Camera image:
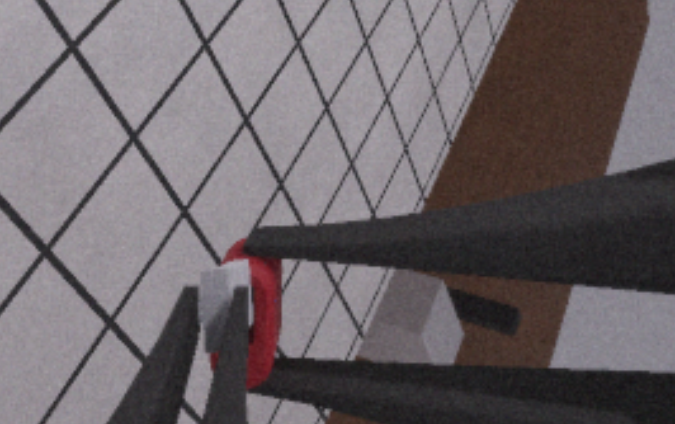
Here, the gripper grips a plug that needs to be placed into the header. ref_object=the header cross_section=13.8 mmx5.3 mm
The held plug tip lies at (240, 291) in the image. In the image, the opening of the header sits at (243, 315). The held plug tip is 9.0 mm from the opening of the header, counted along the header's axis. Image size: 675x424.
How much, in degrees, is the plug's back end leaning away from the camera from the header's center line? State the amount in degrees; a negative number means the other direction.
-15

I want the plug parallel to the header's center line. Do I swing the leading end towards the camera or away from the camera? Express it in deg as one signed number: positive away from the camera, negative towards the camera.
-15

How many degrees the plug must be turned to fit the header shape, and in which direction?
9° clockwise

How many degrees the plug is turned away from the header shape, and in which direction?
9° counterclockwise

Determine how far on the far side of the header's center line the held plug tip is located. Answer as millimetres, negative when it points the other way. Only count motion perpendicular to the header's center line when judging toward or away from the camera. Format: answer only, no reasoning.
-9.4

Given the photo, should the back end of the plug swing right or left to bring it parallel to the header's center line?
right

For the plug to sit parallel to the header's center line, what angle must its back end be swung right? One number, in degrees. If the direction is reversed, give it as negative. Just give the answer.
8
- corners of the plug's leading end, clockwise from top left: (228, 261), (248, 258), (253, 323), (232, 325)
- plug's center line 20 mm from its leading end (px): (219, 307)
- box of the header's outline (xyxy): [230, 285, 255, 345]
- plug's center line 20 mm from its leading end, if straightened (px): (222, 340)
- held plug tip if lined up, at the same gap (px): (236, 335)
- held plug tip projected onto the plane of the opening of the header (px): (247, 273)
